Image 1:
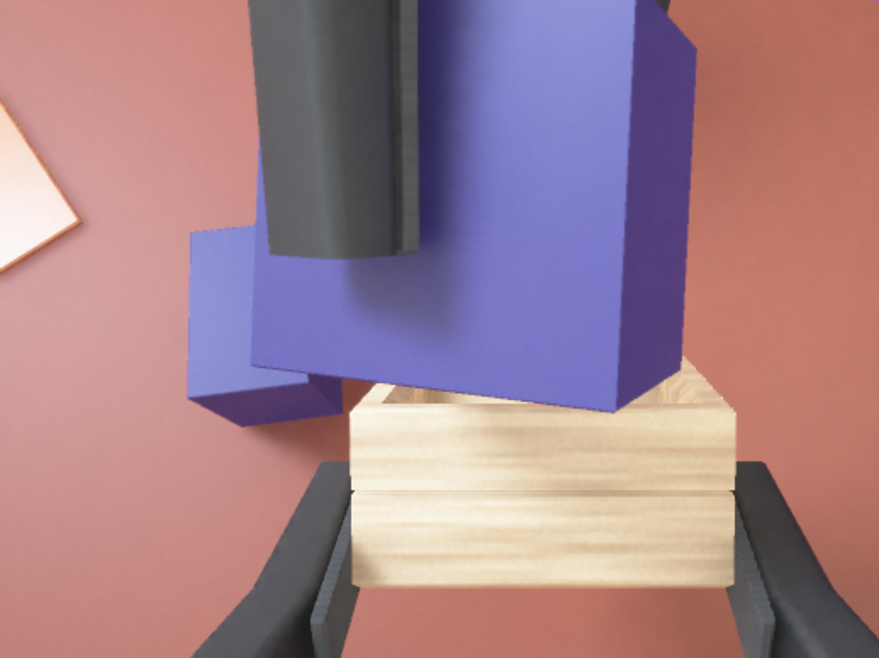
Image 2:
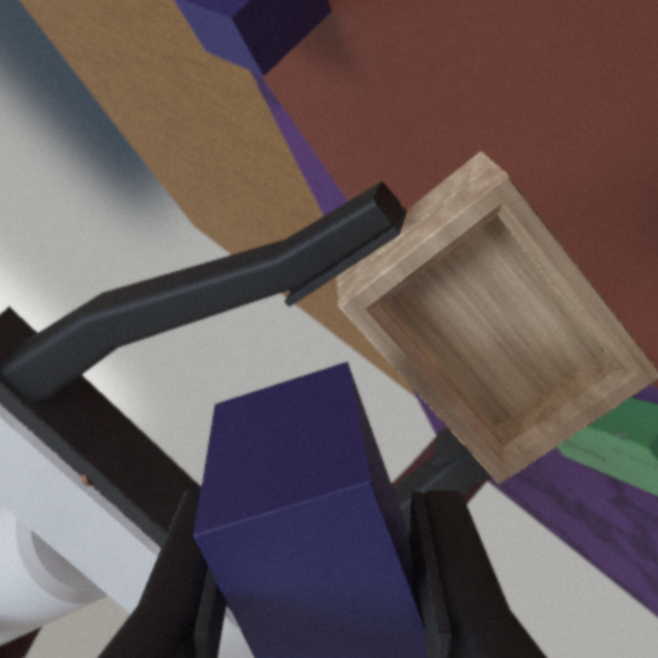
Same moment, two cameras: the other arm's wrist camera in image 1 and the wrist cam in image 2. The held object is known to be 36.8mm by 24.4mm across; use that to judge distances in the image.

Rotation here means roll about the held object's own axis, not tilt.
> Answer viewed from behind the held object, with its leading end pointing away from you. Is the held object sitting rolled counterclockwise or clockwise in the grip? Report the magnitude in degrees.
18° counterclockwise

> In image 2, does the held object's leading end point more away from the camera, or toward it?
Away

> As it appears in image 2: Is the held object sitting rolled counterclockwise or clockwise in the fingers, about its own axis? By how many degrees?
18° counterclockwise

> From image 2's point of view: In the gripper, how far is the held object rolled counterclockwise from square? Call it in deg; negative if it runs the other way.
18
